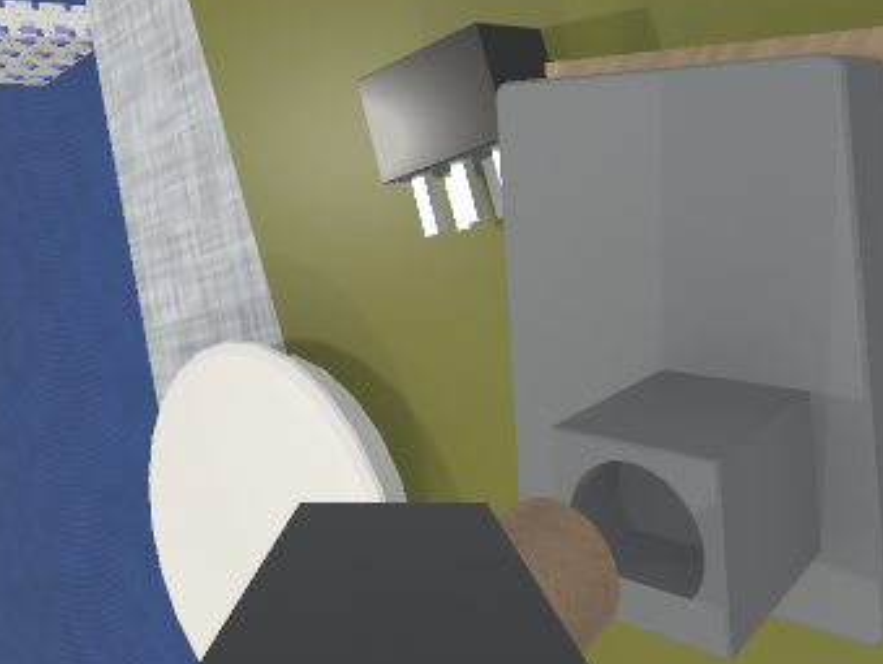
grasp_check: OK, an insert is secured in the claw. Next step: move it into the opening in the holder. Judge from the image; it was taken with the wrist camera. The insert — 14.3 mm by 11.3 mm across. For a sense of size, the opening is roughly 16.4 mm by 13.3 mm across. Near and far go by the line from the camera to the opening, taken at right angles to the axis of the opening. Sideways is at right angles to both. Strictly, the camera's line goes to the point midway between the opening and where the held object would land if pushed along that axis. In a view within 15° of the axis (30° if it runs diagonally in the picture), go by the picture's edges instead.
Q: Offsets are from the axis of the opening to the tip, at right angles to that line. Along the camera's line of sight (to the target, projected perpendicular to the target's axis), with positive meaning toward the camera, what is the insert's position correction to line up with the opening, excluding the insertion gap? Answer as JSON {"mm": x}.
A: {"mm": 2.5}
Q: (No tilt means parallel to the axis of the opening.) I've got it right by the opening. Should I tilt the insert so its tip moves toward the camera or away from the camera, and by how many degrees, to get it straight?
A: Tip toward the camera, 3°
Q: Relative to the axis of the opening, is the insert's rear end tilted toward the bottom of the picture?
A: Yes
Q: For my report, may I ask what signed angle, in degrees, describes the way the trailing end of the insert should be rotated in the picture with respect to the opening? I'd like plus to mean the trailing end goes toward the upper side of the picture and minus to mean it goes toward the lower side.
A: +3°
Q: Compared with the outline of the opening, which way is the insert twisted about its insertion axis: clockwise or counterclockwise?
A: It's twisted clockwise.
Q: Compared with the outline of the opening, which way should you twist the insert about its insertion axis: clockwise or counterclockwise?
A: Twist it counterclockwise.
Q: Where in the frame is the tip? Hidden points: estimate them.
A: [557, 565]
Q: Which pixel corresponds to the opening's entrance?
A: [633, 536]
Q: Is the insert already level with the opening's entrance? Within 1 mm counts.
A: No
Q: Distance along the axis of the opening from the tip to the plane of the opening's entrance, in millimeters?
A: 10.7 mm
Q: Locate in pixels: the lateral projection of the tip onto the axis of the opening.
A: [585, 574]
